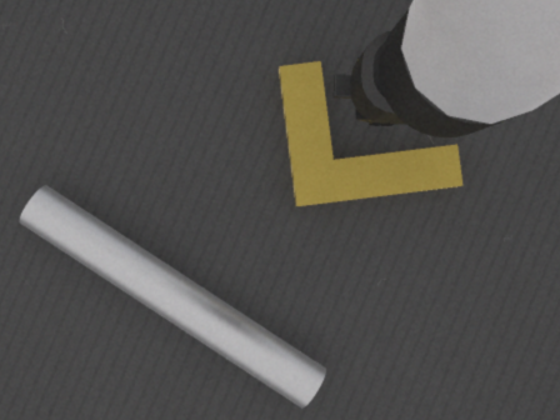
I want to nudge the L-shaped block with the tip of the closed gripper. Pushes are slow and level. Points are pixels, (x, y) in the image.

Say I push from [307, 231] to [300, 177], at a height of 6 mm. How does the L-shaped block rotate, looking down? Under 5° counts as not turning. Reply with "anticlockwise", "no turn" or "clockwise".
clockwise

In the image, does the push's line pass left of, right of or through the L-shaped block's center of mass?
Left of it

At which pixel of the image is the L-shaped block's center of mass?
[349, 152]

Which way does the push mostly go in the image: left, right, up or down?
up
